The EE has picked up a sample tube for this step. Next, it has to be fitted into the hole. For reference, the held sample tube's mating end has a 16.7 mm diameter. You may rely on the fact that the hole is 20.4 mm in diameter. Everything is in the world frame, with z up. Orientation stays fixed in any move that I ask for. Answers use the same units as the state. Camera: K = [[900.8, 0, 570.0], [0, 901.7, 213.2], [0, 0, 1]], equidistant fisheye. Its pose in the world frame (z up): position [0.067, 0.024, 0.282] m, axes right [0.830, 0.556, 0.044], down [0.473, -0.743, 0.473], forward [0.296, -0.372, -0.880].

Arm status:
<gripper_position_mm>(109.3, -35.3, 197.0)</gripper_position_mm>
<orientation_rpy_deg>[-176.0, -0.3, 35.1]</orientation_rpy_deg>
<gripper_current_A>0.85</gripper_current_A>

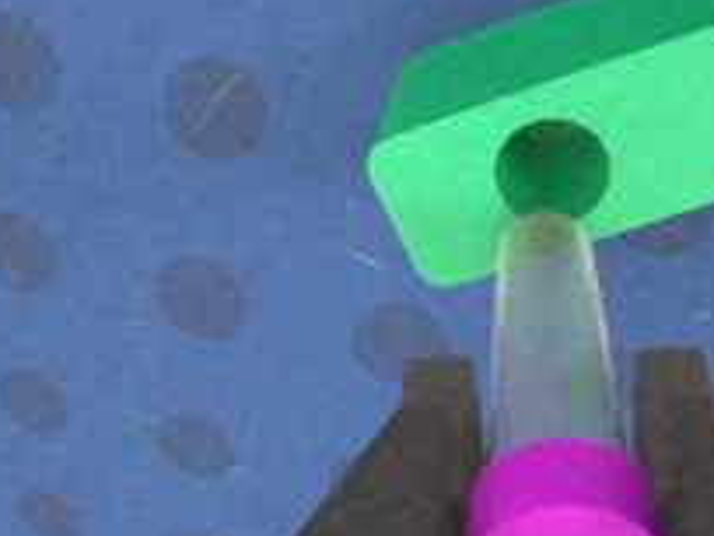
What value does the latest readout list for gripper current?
0.85 A

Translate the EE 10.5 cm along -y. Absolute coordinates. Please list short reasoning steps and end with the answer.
Now at (109.3, -35.3, 197.0)
Move by (0.0, -105.0, 0.0)
x: 109.3 + 0.0 = 109.3
y: -35.3 - 105.0 = -140.3
z: 197.0 + 0.0 = 197.0
Answer: (109.3, -140.3, 197.0)

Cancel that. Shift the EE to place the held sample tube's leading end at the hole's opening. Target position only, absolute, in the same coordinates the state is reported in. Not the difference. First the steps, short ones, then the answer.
Now at (109.3, -35.3, 197.0)
Move by (-7.0, 13.2, -2.3)
x: 109.3 - 7.0 = 102.3
y: -35.3 + 13.2 = -22.1
z: 197.0 - 2.3 = 194.7
Answer: (102.3, -22.1, 194.7)
